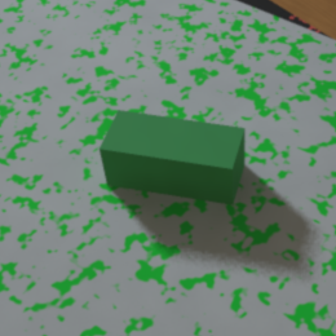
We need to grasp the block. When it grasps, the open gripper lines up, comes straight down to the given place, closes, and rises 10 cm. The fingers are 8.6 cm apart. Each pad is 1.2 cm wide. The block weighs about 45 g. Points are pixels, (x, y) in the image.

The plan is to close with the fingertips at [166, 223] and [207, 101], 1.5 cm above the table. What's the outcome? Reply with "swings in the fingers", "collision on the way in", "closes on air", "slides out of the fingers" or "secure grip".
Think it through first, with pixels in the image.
Way in: clear.
The fingers overlap it by 1.1 cm from their tips.
Width at the pads: 2.8 cm
Once gripped, the pads press on it head-on.
Weight: about 45 g
Center of mass: [175, 156], 0.7 cm horizontally from the middle of where it's gripped
The pads can hold that.
Answer: secure grip
